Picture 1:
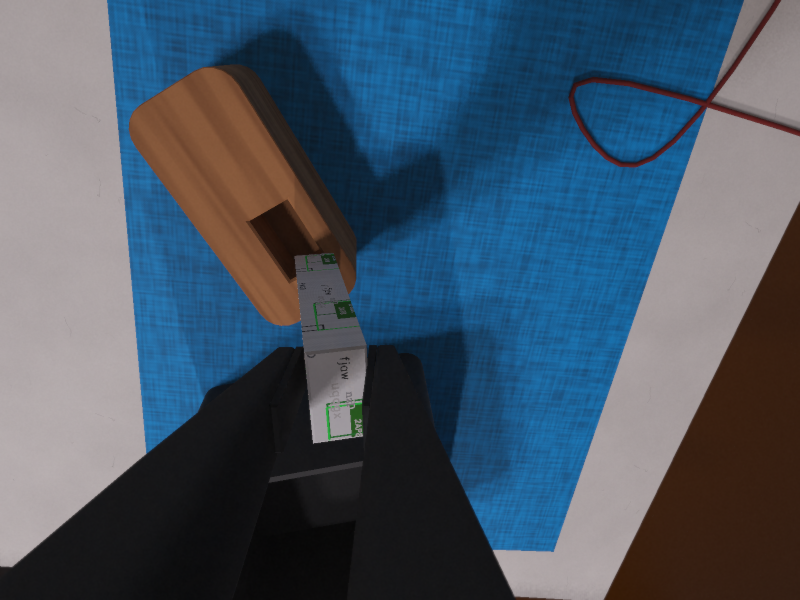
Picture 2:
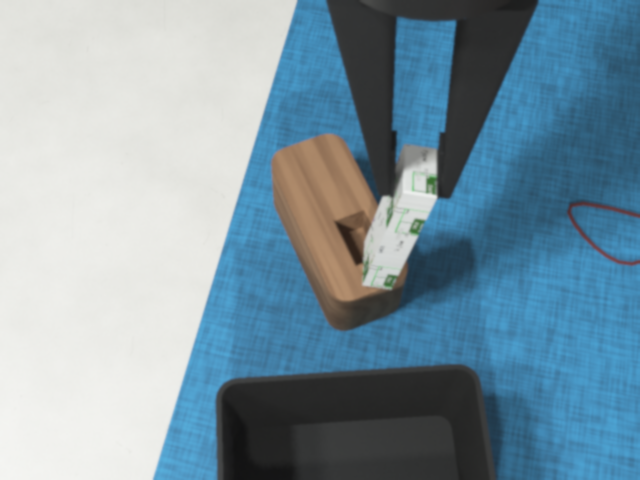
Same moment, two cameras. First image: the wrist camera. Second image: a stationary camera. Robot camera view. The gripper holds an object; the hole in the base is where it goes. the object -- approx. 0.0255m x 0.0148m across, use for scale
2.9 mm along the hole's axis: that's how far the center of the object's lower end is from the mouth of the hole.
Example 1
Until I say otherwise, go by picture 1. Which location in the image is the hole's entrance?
[288, 241]

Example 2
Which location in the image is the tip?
[316, 285]

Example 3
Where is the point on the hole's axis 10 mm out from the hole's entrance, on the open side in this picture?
[285, 250]

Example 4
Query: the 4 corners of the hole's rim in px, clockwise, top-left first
[248, 221], [287, 199], [326, 260], [289, 280]

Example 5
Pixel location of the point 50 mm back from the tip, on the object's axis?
[327, 336]

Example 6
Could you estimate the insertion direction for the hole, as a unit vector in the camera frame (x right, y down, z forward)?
[-0.07, -0.42, 0.91]

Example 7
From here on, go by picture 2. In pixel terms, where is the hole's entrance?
[360, 236]

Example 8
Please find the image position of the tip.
[377, 265]

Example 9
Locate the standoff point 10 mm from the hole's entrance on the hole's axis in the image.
[361, 227]

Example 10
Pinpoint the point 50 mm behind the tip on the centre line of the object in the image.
[400, 214]

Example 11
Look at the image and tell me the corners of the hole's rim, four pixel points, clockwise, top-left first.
[334, 220], [364, 209], [386, 252], [356, 264]

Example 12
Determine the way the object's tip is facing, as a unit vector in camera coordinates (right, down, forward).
[-0.16, 0.50, 0.85]

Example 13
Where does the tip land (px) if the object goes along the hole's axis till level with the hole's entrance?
[377, 268]

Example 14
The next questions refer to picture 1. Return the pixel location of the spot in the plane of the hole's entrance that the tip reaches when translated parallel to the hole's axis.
[317, 282]

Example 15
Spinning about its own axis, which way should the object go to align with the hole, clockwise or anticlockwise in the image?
It should go anticlockwise.

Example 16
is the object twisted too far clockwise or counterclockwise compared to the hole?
clockwise

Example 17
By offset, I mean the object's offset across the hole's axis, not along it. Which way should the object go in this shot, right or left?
It should go left.

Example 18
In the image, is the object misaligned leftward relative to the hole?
No

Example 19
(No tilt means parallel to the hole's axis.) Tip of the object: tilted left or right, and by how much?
Left by 6°

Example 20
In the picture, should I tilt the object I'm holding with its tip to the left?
No

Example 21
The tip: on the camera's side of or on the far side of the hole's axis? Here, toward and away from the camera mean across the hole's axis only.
Far side

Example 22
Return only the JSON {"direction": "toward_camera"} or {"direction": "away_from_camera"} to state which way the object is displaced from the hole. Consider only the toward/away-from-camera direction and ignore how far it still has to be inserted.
{"direction": "away_from_camera"}

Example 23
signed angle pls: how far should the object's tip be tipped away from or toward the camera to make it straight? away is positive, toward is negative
-7°

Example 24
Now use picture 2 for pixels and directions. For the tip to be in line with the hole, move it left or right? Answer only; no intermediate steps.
Left

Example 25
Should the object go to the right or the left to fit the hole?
It should go to the left.
